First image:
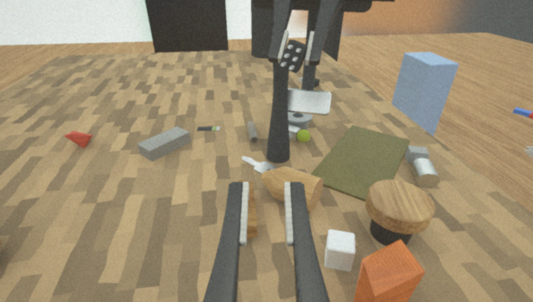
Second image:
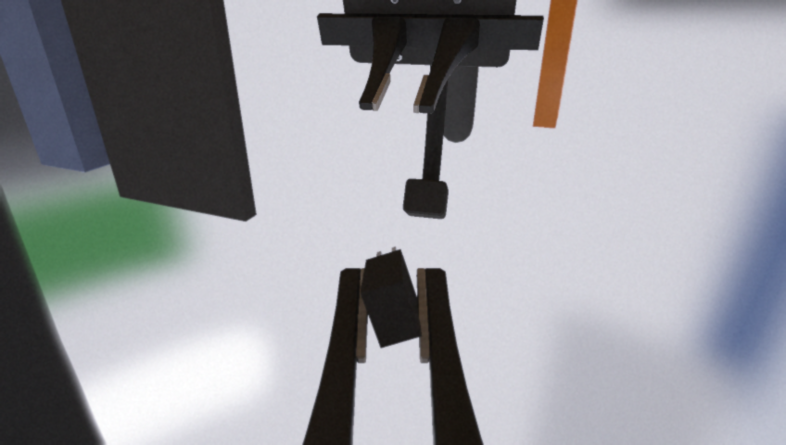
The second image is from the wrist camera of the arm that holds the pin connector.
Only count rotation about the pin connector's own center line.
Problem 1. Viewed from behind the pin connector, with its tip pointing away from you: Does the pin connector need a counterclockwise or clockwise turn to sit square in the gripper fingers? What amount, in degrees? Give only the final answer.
Clockwise, 18°
